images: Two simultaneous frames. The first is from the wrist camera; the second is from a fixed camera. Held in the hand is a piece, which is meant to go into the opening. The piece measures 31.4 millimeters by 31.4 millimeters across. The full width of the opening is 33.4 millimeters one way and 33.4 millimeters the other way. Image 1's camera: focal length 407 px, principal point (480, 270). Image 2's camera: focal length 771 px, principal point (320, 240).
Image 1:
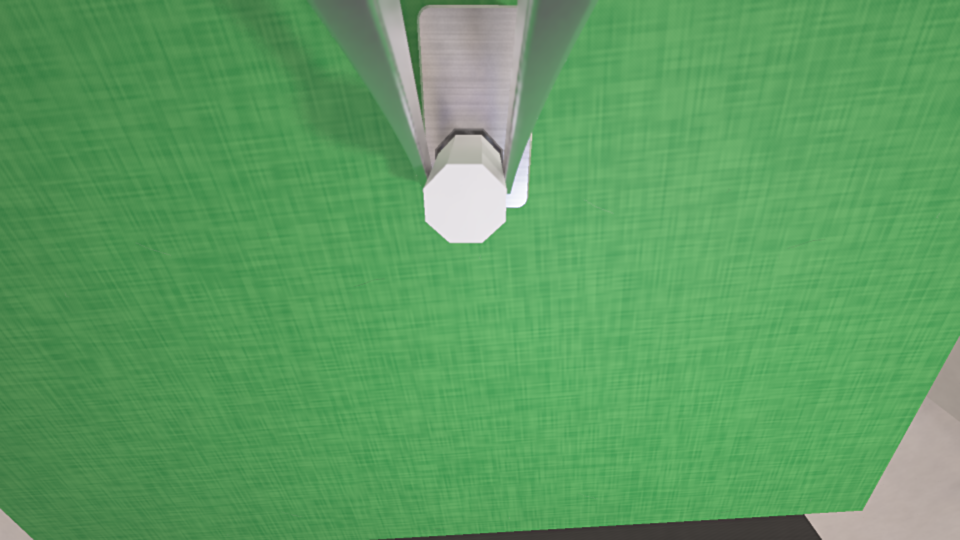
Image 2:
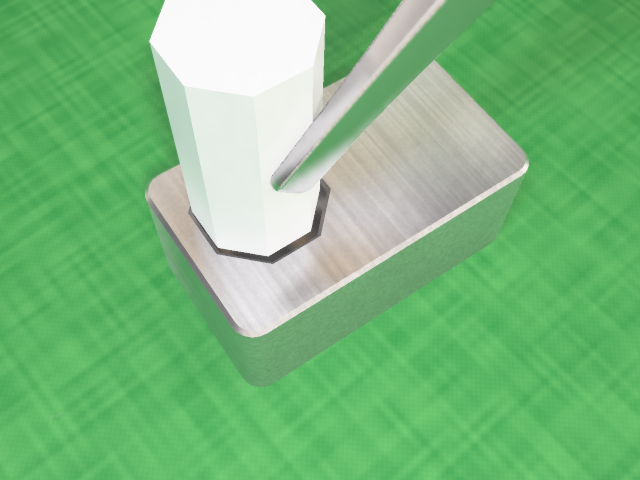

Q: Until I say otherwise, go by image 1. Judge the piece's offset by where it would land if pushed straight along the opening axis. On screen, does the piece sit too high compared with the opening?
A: No
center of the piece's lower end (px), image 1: (469, 166)
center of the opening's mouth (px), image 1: (469, 163)
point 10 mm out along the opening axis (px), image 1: (468, 168)
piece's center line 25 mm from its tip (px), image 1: (467, 179)
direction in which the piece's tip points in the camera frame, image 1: [0.00, -0.47, 0.88]
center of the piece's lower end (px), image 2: (256, 200)
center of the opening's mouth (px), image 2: (260, 200)
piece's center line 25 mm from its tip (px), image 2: (250, 143)
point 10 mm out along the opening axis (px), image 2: (258, 180)
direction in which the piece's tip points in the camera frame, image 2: [-0.02, 0.48, 0.88]
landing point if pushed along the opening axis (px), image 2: (256, 202)
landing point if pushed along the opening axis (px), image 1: (469, 165)
